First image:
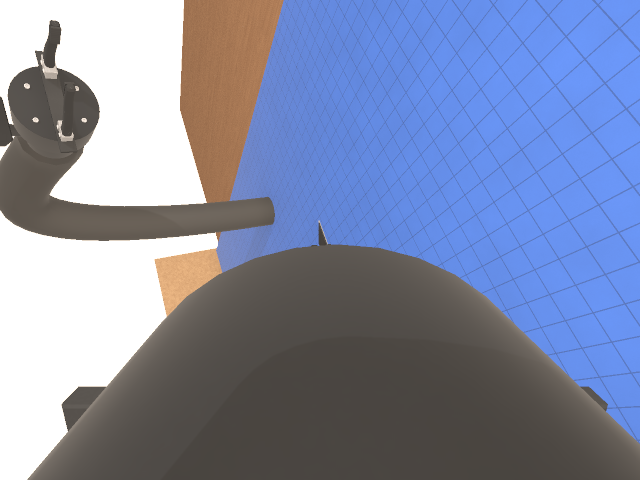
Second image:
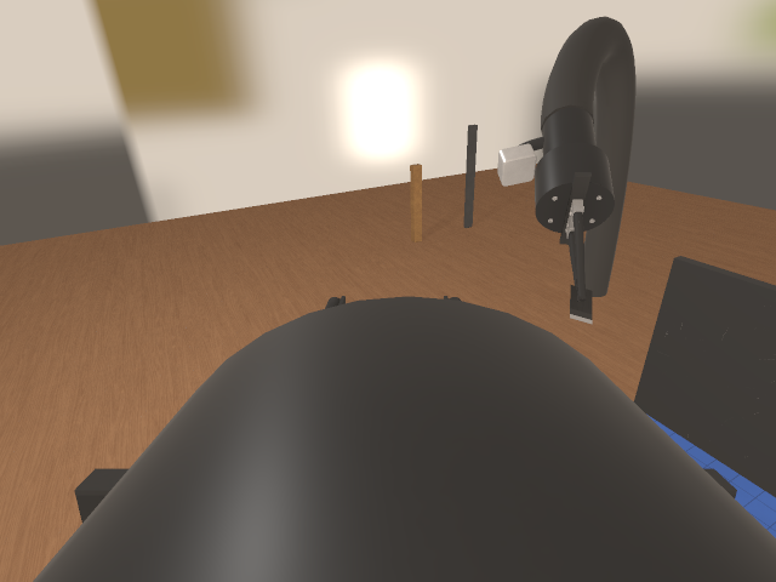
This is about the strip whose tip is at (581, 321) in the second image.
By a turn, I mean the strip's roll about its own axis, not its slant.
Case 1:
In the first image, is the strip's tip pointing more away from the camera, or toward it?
Away
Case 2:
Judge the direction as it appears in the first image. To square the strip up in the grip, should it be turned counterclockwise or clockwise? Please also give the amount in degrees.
Clockwise, 19 degrees
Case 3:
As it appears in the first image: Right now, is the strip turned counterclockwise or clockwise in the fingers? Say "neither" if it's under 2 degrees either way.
Counterclockwise
